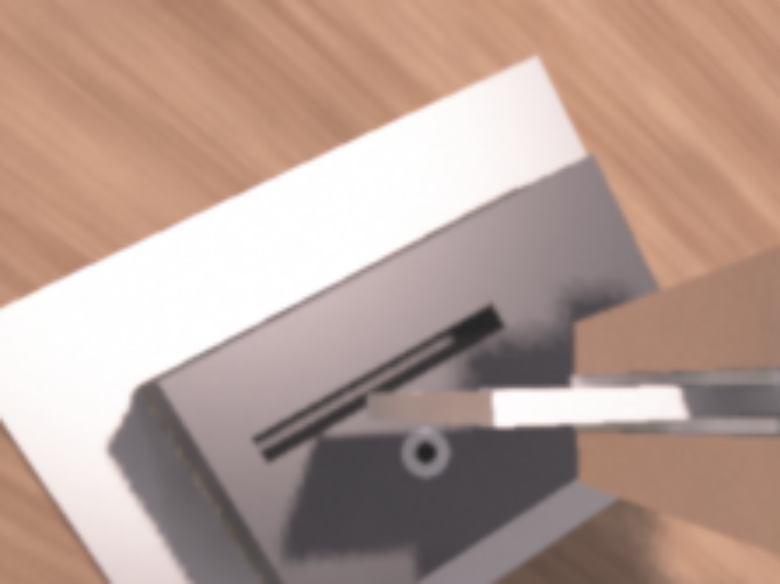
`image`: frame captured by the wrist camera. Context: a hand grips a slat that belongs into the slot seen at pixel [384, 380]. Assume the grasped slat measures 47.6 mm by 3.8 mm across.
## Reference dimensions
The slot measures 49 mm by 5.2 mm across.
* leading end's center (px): [514, 401]
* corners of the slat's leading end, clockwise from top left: [366, 393], [646, 386], [647, 409], [367, 418]
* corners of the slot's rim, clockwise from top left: [251, 437], [492, 302], [505, 327], [267, 464]
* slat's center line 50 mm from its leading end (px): [657, 402]
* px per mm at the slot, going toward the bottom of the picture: 5.7
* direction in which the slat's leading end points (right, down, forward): [-0.45, -0.03, 0.89]

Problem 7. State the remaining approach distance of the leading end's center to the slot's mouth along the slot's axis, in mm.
Unclear from nearly end-on: about 24 to 46 mm. A look from the side would settle it.
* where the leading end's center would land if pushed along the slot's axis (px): [462, 401]
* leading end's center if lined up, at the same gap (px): [428, 377]
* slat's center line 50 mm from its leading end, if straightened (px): [657, 402]

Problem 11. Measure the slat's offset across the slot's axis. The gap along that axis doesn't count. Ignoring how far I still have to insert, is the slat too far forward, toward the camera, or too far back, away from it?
It's too far back.

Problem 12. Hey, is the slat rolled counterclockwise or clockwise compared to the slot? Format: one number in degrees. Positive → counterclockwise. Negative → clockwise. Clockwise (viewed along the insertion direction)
-28

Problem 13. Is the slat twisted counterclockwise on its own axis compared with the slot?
no

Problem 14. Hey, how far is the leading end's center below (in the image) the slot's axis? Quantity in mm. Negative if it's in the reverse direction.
4

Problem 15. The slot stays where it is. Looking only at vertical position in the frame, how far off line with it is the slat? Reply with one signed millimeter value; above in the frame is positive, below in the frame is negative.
-4 mm
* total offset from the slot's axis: 15 mm
